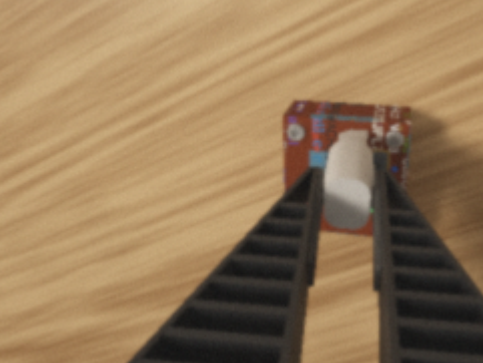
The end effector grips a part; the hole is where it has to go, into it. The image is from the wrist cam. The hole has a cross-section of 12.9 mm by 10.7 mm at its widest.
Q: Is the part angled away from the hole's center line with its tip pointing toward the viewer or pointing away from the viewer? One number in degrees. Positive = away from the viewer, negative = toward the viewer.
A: 1
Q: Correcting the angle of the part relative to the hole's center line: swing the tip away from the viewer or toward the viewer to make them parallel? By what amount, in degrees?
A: Toward, 1°
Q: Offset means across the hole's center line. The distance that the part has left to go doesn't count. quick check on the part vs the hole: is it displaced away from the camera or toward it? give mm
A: toward the camera, 7.2 mm
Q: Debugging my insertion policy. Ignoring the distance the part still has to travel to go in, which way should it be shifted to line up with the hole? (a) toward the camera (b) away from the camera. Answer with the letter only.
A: b
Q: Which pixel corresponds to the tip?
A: [352, 145]
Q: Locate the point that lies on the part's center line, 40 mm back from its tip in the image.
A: [346, 203]
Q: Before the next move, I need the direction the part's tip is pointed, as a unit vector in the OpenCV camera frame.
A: [0.11, -0.30, 0.95]
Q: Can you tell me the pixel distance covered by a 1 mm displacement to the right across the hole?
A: 2.7
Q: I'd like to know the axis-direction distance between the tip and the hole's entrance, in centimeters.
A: 0.05 cm
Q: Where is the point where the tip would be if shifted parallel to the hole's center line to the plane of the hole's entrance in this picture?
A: [352, 144]
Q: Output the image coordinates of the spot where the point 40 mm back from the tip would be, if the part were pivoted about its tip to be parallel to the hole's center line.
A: [337, 204]
